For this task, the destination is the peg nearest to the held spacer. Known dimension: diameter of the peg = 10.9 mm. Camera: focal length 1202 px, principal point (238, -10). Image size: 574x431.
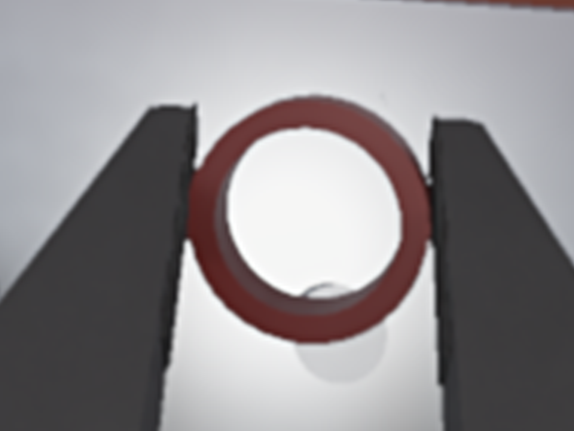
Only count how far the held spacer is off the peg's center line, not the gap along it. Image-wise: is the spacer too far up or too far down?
Too far up
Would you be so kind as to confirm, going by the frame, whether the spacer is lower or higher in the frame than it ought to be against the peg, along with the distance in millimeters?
Higher, 13.7 mm
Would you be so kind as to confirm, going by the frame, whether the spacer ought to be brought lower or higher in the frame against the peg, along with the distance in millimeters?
Lower, 13.7 mm
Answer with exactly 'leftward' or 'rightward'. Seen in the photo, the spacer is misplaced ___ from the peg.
leftward
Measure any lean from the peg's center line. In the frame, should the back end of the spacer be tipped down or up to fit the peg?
up
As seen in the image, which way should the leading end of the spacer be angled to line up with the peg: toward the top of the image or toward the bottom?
bottom
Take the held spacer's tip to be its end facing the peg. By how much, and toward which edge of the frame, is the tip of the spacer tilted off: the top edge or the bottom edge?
13° toward the top edge
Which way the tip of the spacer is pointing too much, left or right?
It points too much to the right.
